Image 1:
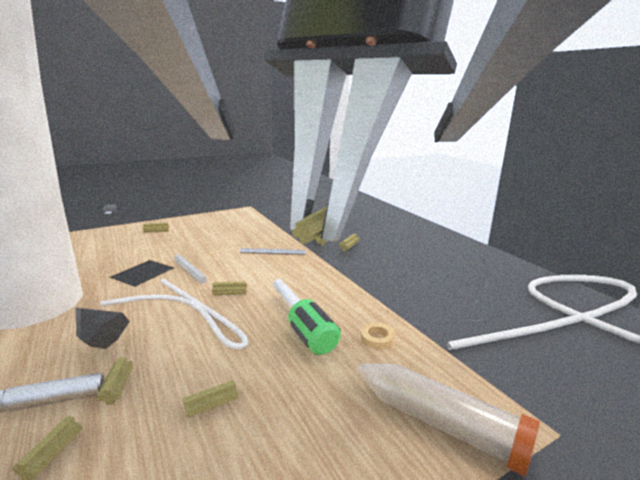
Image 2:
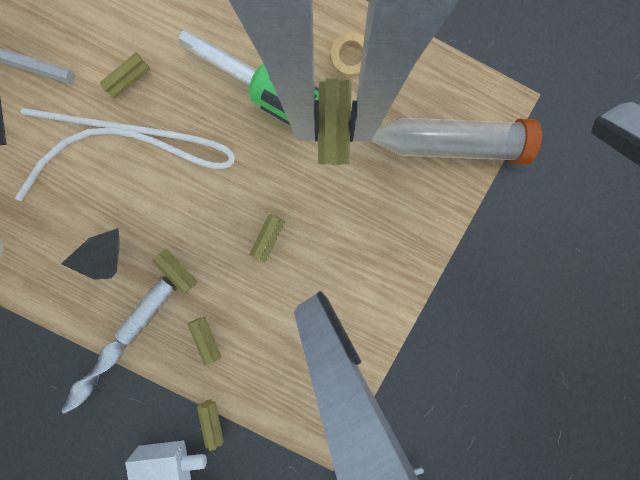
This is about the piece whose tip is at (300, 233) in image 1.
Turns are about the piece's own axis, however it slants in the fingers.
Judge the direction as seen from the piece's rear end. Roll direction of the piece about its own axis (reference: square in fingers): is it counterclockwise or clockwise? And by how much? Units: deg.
15° clockwise
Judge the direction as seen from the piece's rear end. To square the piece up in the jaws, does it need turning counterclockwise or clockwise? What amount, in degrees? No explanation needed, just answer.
15° counterclockwise
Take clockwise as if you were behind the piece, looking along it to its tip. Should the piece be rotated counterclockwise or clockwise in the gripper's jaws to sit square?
Counterclockwise
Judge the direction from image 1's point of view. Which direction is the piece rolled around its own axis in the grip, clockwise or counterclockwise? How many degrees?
15° counterclockwise
